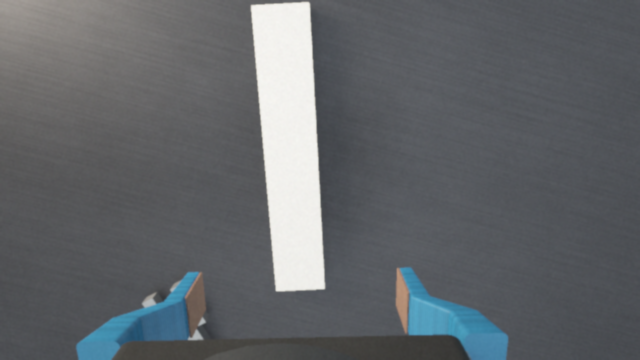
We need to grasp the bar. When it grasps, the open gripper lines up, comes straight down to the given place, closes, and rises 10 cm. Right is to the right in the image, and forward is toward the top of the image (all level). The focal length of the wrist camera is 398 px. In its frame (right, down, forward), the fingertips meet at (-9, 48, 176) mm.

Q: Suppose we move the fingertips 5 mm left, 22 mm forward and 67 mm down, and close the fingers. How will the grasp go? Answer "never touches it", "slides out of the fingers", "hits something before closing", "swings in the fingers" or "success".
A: success

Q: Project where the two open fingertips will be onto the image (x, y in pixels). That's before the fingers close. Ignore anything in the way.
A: (224, 199) and (368, 196)
